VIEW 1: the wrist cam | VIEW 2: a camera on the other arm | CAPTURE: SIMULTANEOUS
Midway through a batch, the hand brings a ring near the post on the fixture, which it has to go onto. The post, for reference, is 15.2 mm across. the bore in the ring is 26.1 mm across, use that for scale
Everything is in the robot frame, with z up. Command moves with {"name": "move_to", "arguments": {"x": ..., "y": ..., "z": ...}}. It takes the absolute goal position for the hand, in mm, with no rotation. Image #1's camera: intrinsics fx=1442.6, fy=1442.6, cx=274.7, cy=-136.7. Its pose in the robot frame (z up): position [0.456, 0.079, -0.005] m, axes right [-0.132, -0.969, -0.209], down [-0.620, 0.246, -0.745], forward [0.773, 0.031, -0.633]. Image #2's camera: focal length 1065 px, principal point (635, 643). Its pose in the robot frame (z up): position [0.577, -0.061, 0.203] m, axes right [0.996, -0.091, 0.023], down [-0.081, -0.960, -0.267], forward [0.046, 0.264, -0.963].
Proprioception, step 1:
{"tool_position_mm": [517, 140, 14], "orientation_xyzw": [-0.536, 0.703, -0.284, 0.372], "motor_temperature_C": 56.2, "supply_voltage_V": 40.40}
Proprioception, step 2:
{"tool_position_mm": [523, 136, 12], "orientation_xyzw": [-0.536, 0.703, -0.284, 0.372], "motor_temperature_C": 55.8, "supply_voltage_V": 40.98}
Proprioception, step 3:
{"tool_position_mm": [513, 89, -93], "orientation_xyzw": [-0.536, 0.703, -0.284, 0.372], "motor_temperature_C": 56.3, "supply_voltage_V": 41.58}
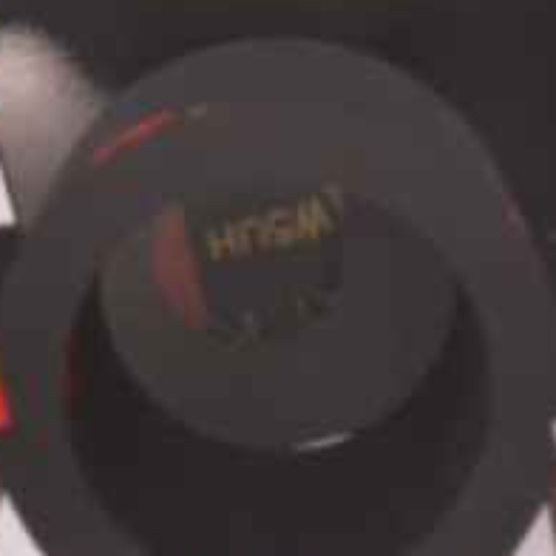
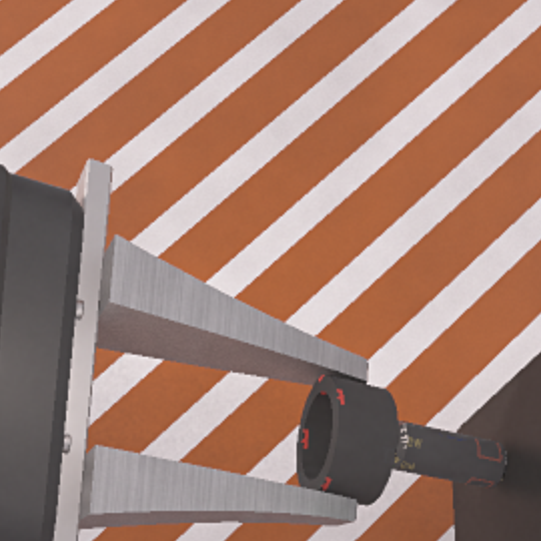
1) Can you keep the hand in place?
{"name": "move_to", "arguments": {"x": 513, "y": 89, "z": -93}}
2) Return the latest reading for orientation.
[-0.536, 0.703, -0.284, 0.372]
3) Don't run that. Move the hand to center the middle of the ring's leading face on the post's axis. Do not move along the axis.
{"name": "move_to", "arguments": {"x": 513, "y": 91, "z": -93}}
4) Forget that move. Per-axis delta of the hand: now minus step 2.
[-10, -47, -105]
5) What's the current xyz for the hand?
[513, 89, -93]
